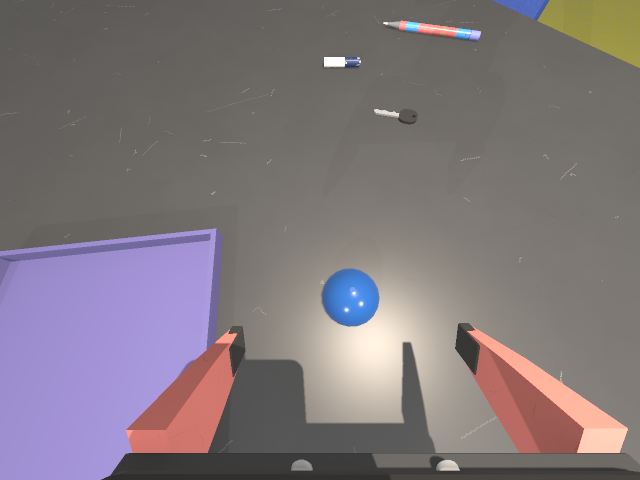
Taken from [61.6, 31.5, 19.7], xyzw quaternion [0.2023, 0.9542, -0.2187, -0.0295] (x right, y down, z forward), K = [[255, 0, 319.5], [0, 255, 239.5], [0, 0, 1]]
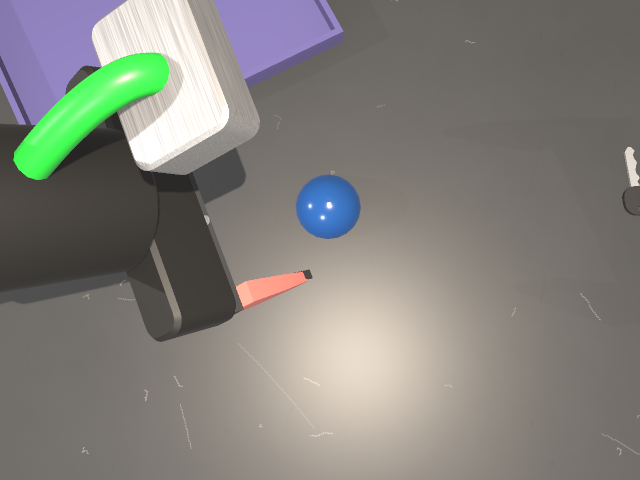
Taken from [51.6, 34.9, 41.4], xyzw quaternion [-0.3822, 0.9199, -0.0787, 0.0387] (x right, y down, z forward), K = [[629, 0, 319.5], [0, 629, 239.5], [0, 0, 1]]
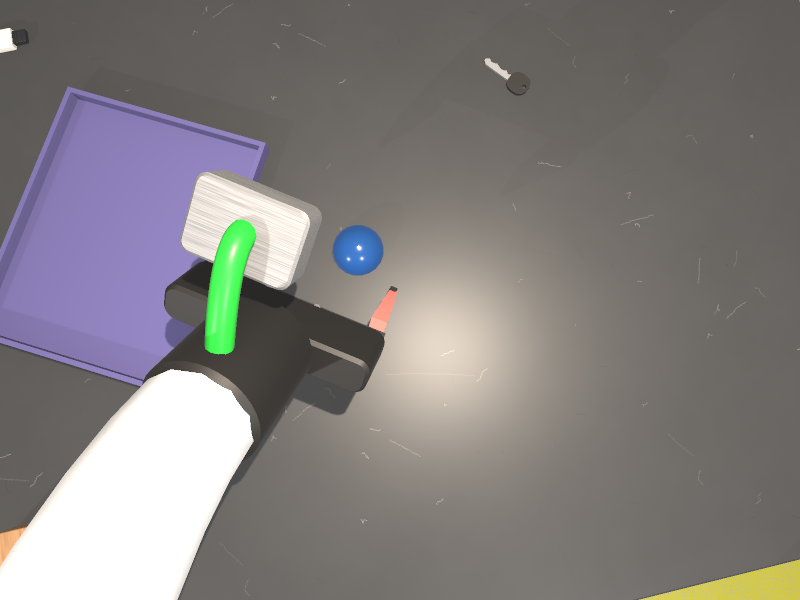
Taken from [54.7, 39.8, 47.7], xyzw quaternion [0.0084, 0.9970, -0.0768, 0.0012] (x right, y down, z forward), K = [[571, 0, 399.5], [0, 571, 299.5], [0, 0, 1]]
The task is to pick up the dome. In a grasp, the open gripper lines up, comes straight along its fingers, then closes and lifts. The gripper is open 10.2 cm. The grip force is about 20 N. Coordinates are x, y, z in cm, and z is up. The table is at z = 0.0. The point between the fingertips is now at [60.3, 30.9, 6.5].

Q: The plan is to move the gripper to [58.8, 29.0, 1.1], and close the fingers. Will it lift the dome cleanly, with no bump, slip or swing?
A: No.

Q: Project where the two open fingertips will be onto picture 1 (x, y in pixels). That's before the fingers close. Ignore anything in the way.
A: [279, 309] and [423, 307]

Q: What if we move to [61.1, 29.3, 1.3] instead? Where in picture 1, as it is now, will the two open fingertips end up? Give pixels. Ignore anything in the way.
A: [248, 326] and [397, 324]

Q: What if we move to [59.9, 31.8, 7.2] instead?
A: [254, 353] and [484, 350]

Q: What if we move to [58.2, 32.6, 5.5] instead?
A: [300, 355] and [504, 353]

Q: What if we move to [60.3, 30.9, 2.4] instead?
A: [264, 343] and [427, 341]

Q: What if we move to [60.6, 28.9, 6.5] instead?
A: [227, 302] and [425, 299]

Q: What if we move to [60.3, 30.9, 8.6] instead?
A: [229, 334] and [479, 331]

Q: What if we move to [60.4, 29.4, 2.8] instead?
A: [253, 320] and [413, 318]
